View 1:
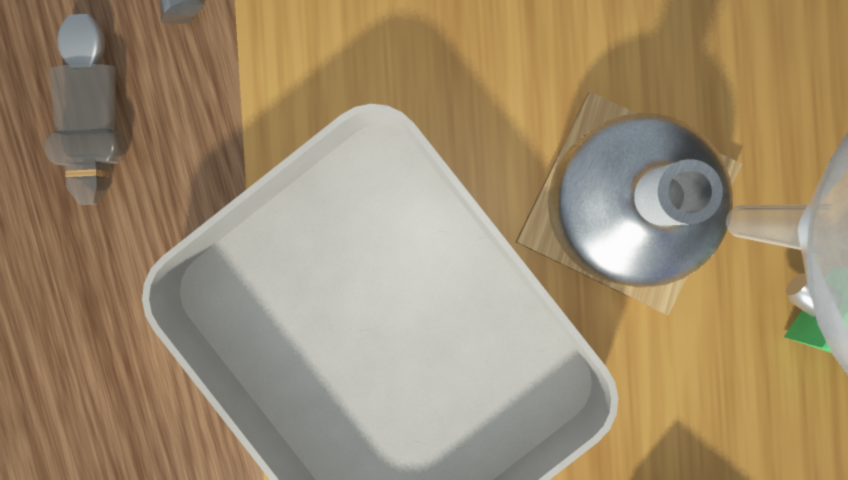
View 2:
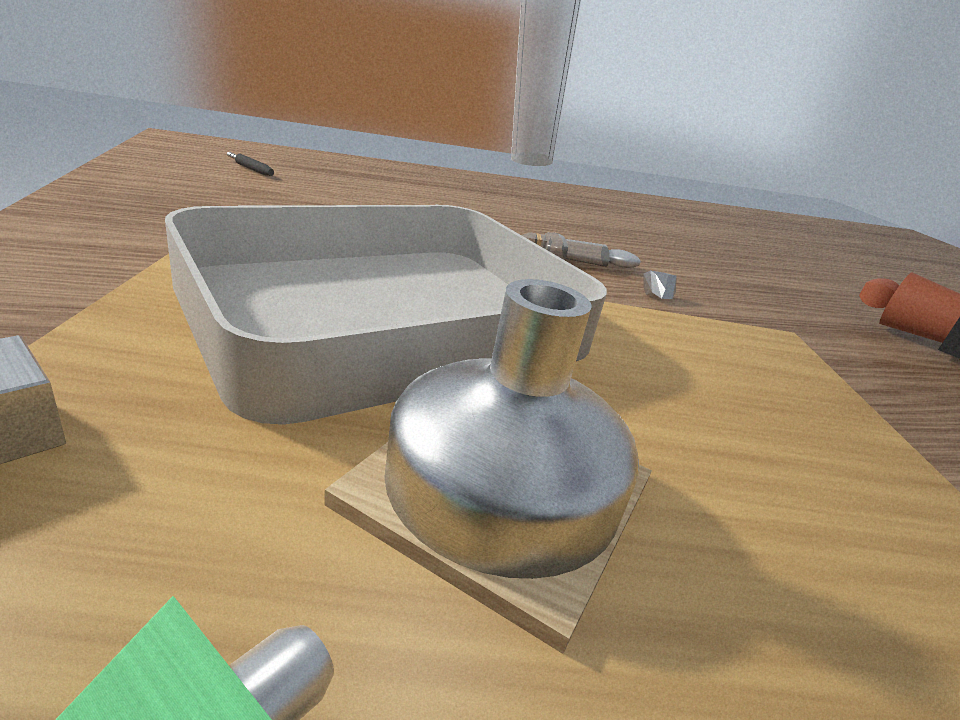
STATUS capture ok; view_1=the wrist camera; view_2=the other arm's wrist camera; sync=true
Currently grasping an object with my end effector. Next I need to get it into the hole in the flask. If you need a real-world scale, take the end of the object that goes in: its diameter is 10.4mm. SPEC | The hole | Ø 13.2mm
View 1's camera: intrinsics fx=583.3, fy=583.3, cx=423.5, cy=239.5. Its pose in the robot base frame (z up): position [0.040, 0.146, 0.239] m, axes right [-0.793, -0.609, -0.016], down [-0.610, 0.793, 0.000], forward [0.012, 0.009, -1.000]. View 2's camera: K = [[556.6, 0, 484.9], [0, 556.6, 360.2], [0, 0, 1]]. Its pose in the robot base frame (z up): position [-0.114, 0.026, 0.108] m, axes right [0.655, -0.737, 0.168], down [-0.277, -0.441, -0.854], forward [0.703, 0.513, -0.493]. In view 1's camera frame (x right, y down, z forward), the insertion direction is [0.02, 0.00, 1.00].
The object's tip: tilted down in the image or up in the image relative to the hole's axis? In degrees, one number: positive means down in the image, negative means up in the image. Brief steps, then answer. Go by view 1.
Tip at (741, 221)
30 mm back along its center line: (829, 229)
If it were straight, that would be at (819, 216)
The difference has a component of 14.0 px down in the image
At about 4.88 px/mm, that's 14.0 / 4.88 = 2.9 mm
Its back end leans asin(2.9 / 30) = 6° that way, so its tip points up in the image
Final answer: -6
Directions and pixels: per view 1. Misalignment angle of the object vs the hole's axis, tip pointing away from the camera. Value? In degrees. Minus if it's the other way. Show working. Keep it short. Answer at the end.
If it were straight, the object would be seen about 28° from end-on
It's seen about 32° from end-on
Its back end leans 32 - 28 = 4° away from the camera, so its tip points towards the camera
Final answer: -4
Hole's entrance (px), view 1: (690, 191)
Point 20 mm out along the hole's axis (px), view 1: (722, 185)
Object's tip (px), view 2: (531, 160)
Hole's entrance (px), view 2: (548, 296)
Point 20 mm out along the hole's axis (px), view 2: (570, 209)
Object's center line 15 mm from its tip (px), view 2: (541, 76)
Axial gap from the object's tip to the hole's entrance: 28.2 mm
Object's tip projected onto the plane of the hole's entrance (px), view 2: (505, 290)
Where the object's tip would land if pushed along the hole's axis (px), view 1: (692, 224)
